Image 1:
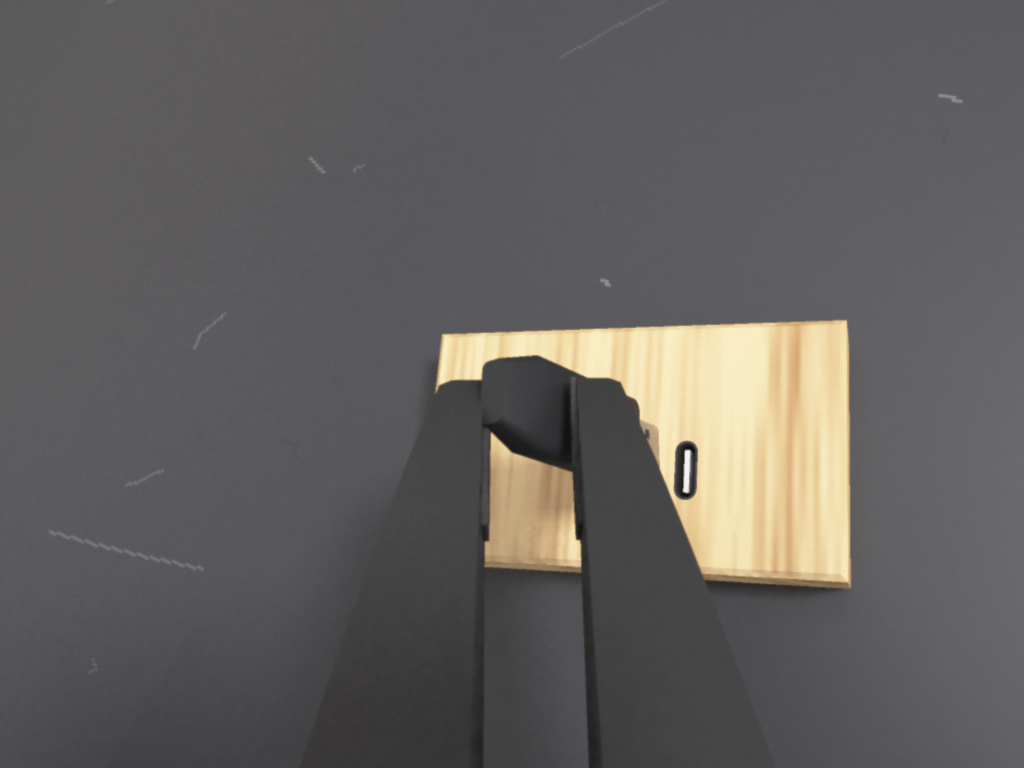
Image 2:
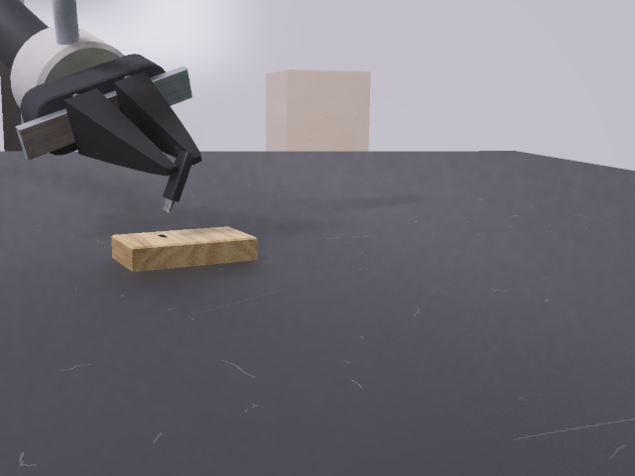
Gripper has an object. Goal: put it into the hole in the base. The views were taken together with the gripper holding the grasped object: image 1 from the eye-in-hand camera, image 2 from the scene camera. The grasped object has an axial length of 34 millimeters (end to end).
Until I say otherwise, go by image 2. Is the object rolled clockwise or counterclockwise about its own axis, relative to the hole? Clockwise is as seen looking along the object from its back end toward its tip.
Counterclockwise
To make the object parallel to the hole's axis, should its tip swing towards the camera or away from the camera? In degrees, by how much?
6° away
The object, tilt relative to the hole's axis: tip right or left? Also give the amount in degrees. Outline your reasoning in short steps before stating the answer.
Tip at (166, 211)
30 mm back along its center line: (184, 159)
If it were straight, that would be at (165, 156)
The difference has a component of 19.3 px right
At about 1.9 px/mm, that's 19.3 / 1.9 = 10.2 mm
Its back end leans asin(10.2 / 30) = 20° that way, so its tip points left
Answer: 20° left
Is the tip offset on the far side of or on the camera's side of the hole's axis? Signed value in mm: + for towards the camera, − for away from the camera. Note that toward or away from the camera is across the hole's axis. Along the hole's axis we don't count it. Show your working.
Image 2: tip at (166, 211), hole at (162, 236)
Image 1: tip at (652, 453), hole at (685, 470)
Let g be the gap along the axis, d the offset away from image 2's camera, and s the offset to the right in image 2
s ≈ 2.1 mm
In image 2 it looks 13.1 mm out along the axis: 0.98 g + 0.18 d = 13.1
In image 1 it looks -1.7 mm across the axis (right is positive): -0.89 d - 0.45 s = -1.7
Solving: g = 13.2 mm, d = 0.8 mm
Answer: -0.8
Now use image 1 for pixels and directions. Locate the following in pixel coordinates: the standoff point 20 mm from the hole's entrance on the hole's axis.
(658, 441)
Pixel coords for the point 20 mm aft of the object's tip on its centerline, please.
(567, 419)
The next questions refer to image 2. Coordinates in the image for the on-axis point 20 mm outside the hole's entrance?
(162, 199)
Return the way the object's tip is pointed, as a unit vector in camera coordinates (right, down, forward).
[-0.33, 0.94, 0.01]
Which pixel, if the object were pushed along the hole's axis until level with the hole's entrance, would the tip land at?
(166, 235)
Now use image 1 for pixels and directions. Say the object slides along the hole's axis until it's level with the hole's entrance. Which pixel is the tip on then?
(671, 470)
